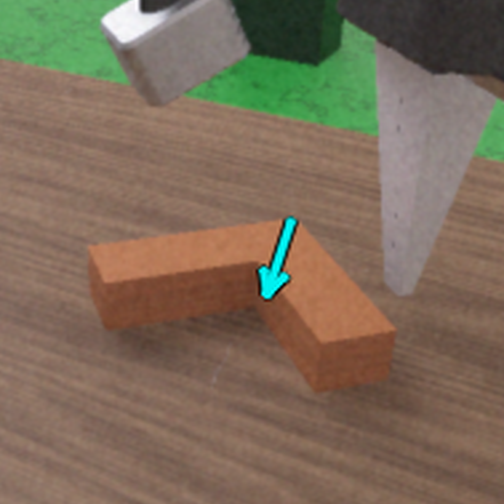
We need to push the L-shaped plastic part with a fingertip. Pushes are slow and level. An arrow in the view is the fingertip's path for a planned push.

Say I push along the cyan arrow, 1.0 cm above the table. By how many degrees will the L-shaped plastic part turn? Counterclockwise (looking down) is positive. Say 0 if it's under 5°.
-26
